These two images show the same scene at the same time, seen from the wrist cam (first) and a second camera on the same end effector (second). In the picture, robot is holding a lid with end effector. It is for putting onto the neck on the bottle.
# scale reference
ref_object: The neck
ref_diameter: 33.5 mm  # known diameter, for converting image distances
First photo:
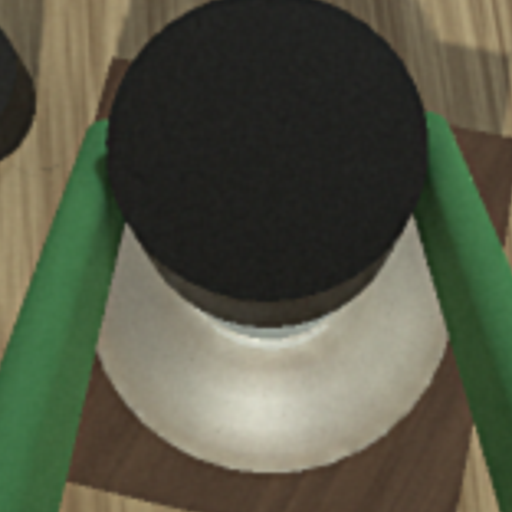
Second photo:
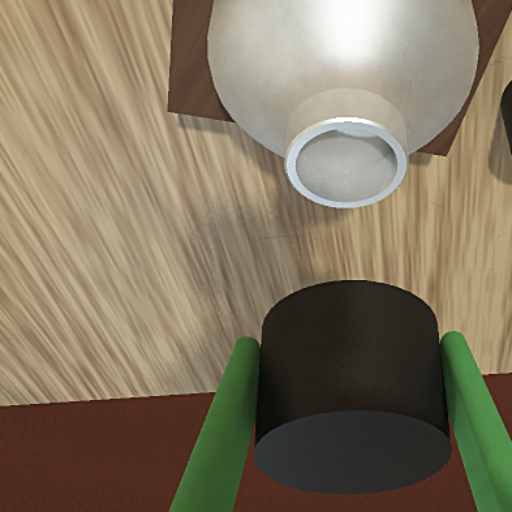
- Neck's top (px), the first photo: (269, 254)
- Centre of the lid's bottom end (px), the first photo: (268, 194)
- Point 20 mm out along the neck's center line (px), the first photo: (268, 234)
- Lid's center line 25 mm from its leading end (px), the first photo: (267, 149)
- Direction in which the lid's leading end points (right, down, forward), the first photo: [-0.01, 0.40, 0.92]
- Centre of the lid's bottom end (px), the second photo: (350, 331)
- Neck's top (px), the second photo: (346, 167)
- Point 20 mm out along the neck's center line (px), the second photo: (348, 223)
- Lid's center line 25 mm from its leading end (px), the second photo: (352, 437)
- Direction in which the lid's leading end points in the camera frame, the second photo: [-0.03, -0.77, 0.64]
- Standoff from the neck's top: 0.0525 m
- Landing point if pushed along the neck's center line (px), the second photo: (346, 166)
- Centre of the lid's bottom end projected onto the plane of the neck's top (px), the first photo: (270, 255)
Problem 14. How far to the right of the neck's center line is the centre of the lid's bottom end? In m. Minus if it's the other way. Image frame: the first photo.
0.0001
